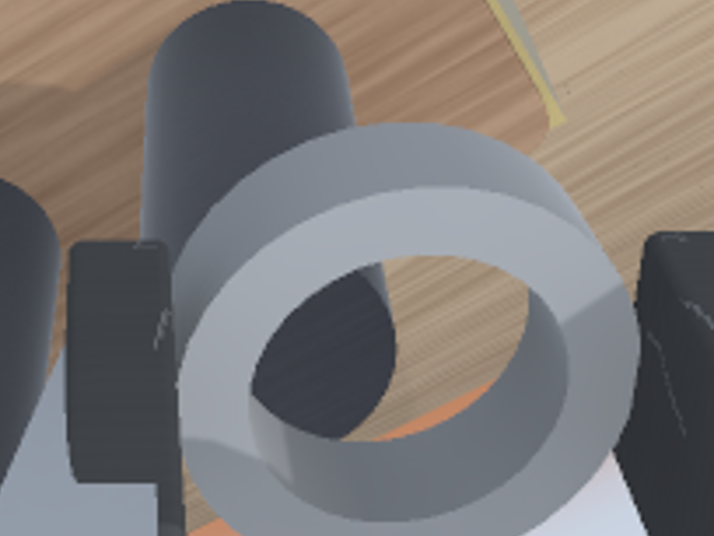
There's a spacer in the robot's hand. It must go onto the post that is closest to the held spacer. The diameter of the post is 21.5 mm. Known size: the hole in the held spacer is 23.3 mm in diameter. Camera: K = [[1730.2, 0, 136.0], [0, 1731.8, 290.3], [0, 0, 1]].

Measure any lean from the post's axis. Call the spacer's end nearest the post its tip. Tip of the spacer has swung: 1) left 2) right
1
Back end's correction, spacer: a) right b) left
b
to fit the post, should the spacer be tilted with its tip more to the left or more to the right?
right
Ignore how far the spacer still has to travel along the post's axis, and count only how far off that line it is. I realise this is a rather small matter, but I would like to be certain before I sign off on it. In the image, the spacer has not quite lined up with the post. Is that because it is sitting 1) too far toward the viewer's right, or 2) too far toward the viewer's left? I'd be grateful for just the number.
1
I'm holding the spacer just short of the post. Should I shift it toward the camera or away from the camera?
I should shift it away from the camera.
